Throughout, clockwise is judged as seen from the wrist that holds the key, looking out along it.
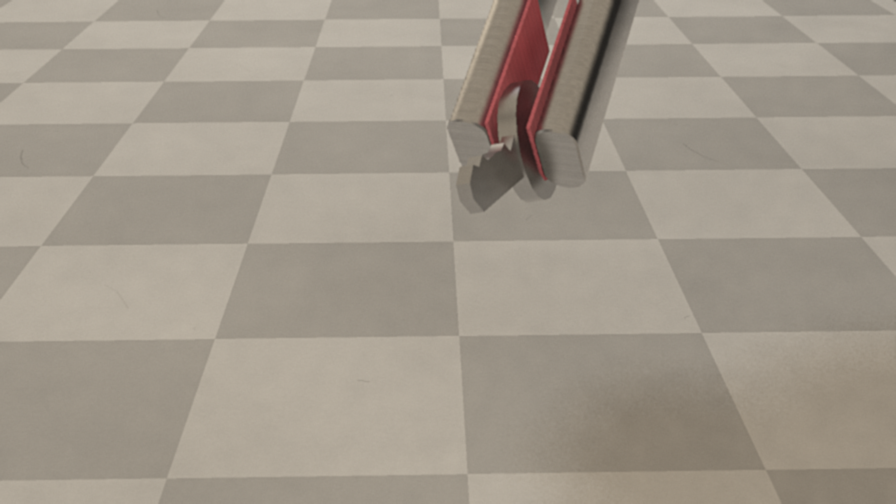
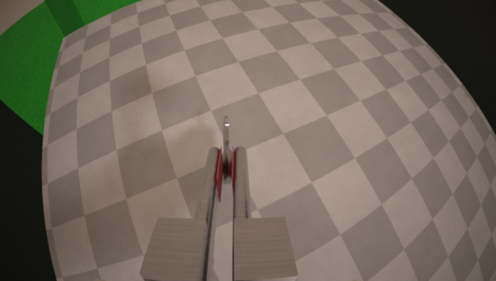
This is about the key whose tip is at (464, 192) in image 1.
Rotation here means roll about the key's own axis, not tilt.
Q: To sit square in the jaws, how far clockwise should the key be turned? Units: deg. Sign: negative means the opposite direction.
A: -15

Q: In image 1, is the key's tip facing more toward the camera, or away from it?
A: toward

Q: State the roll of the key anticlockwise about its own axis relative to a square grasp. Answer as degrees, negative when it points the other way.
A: -15
